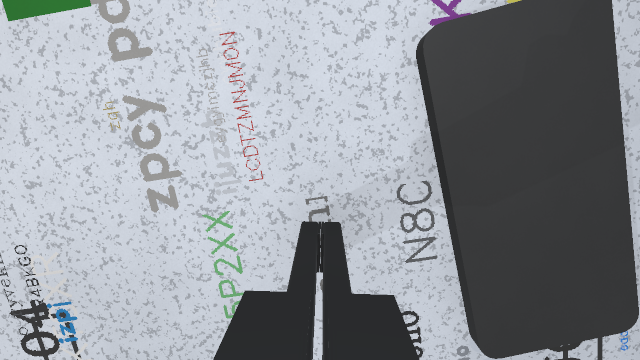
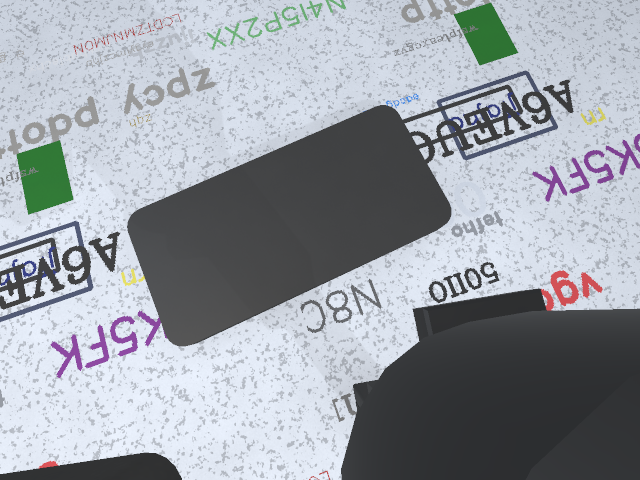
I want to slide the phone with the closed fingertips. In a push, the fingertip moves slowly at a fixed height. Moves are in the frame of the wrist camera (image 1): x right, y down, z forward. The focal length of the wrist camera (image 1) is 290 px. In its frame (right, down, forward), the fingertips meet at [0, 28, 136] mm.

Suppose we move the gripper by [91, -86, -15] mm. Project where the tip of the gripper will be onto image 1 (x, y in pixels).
[540, 41]

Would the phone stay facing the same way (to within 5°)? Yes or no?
No
